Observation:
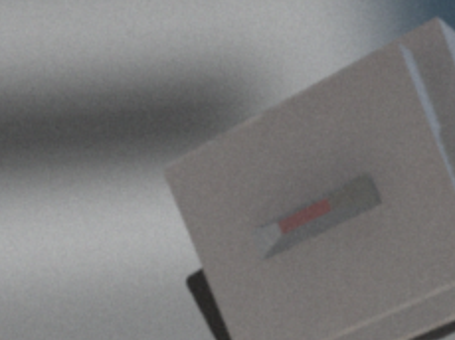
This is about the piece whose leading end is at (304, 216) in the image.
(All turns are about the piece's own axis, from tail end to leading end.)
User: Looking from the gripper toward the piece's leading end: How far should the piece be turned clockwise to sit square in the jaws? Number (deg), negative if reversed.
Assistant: 5

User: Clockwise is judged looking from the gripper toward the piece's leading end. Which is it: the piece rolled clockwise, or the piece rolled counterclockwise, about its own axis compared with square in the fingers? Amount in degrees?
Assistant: 5 deg counterclockwise

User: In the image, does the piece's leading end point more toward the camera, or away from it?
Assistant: Toward
